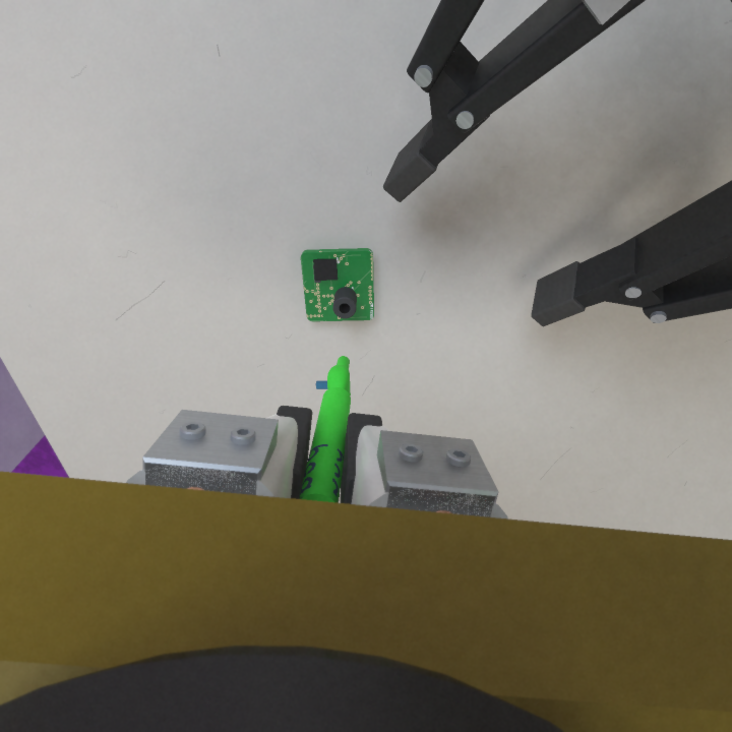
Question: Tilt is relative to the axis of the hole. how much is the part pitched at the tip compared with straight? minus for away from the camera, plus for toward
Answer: -6.5°
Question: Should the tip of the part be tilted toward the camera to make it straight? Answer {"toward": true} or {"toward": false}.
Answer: {"toward": true}
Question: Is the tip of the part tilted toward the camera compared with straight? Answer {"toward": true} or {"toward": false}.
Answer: {"toward": false}
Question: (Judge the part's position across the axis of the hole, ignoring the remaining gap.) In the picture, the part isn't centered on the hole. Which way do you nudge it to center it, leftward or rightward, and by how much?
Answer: Leftward, 1 mm
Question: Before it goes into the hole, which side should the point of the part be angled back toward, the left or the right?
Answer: It should be angled back toward the left.
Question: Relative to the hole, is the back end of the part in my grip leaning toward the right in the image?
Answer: No
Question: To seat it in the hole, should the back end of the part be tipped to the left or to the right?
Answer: right
